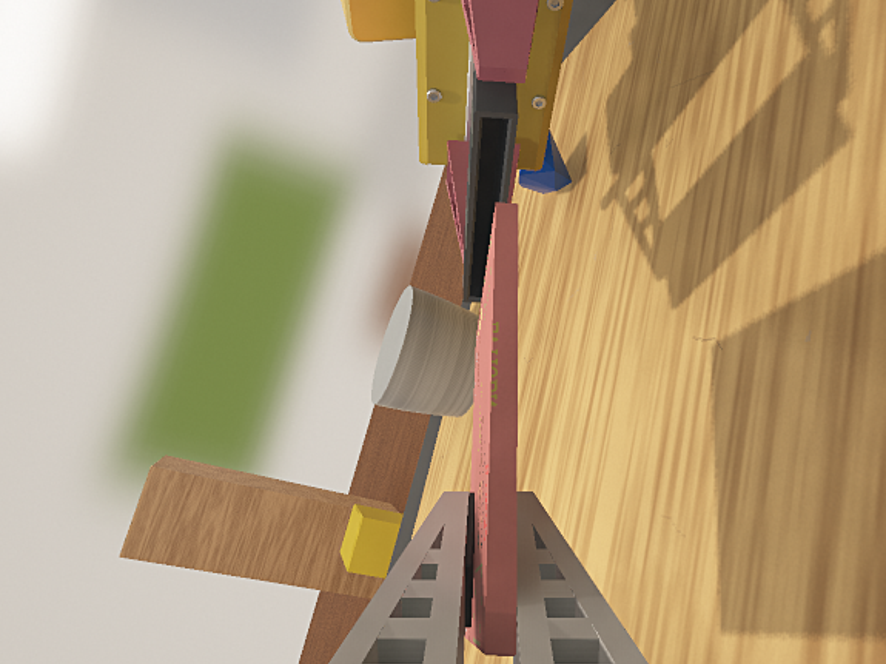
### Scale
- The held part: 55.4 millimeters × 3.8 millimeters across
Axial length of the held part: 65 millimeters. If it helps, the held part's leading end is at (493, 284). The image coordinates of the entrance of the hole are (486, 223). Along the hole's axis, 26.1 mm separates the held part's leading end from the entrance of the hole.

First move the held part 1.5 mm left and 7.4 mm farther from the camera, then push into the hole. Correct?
Not yet. Swing the held part's back end 12 deg closer to the camera, pivoting on its leading end. Then make that move, and slide it straight in.

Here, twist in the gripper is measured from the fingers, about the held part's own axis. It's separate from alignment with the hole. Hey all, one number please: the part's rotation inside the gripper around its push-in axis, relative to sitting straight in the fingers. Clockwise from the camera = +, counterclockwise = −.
4°

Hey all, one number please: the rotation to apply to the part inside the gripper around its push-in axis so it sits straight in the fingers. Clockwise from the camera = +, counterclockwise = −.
-4°
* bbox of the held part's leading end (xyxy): [476, 201, 518, 339]
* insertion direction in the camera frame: [0.00, -0.79, 0.62]
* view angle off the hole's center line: 43 deg
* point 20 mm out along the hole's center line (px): (486, 285)
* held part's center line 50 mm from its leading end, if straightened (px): (495, 527)
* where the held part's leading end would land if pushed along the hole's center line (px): (492, 199)
